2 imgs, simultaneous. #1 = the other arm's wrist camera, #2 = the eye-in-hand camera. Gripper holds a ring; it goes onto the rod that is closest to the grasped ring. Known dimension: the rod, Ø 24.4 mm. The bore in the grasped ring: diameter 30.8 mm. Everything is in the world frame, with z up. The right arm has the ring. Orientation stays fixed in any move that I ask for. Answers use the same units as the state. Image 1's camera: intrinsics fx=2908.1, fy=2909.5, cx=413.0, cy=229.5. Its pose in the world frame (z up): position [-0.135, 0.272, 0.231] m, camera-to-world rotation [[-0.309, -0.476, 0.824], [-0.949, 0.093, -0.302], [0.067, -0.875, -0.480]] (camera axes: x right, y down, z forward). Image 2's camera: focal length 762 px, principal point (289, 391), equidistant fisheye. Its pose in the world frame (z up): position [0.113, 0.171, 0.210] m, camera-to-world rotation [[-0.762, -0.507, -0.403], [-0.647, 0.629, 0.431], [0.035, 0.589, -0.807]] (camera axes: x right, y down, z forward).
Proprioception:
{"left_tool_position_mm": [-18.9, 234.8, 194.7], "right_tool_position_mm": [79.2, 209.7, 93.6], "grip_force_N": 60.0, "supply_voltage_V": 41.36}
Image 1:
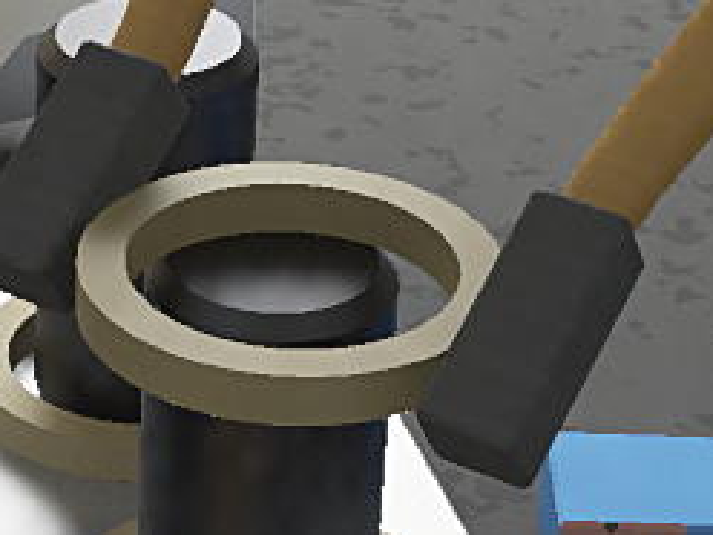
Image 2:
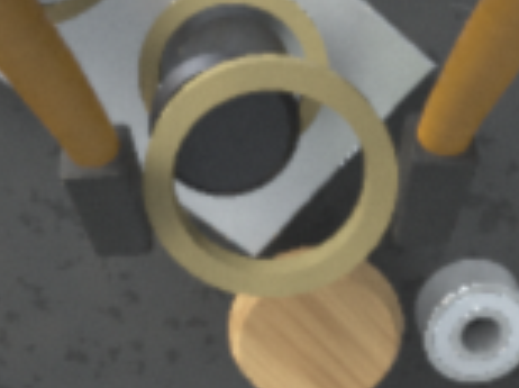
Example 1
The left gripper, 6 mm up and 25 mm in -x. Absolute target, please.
[-43.9, 234.8, 200.7]
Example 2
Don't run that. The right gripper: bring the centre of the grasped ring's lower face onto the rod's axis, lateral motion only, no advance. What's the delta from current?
[10.3, -1.2, 0.0]
